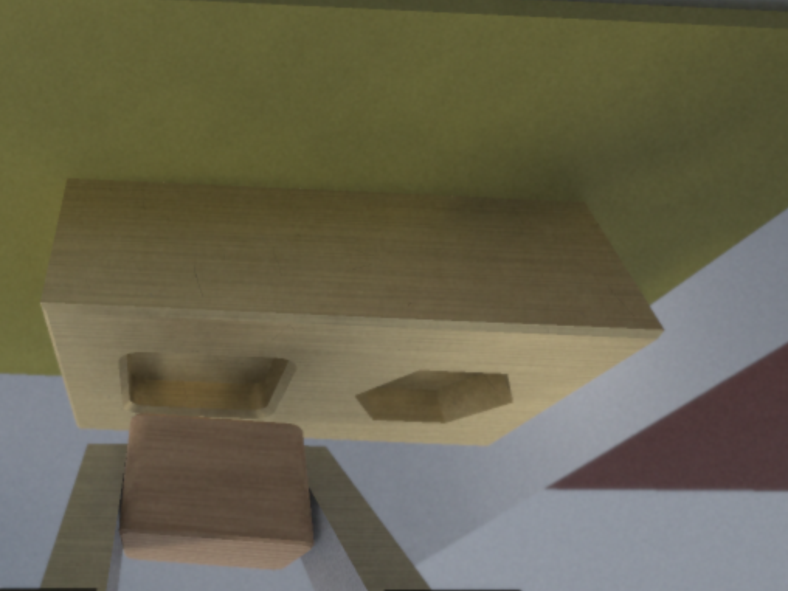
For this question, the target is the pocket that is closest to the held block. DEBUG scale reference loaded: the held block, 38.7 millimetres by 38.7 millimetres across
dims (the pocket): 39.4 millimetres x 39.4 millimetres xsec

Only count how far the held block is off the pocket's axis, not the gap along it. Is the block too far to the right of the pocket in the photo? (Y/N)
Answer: Y
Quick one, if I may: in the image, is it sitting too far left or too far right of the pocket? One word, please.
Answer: right
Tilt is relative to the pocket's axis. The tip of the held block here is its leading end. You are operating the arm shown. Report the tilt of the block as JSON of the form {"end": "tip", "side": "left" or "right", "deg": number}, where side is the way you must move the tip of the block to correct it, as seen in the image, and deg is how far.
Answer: {"end": "tip", "side": "left", "deg": 2}
